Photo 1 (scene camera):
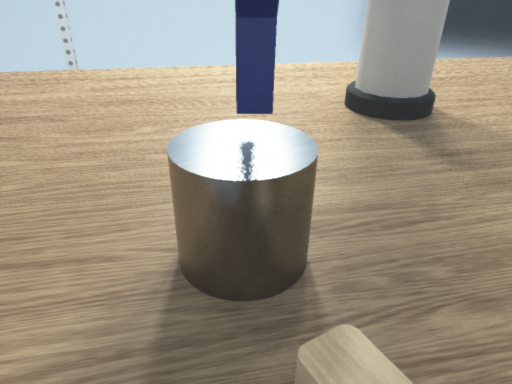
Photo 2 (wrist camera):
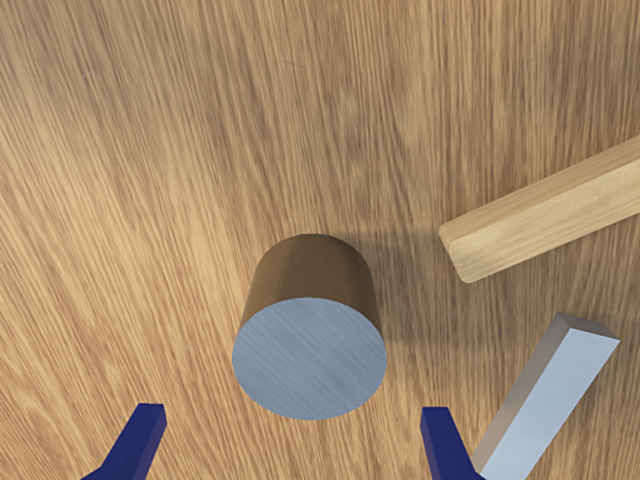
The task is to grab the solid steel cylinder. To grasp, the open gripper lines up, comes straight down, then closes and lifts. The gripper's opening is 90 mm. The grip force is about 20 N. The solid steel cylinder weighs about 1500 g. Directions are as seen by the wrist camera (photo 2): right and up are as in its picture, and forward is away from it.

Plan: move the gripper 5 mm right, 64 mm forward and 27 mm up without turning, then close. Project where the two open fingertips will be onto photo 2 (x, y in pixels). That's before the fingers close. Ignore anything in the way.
(218, 309) and (401, 311)

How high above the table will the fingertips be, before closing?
22 mm

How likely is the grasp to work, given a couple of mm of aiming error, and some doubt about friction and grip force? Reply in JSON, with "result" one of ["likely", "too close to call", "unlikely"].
{"result": "likely"}

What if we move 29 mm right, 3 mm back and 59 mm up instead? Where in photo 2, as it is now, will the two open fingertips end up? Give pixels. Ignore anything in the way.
(247, 246) and (507, 248)
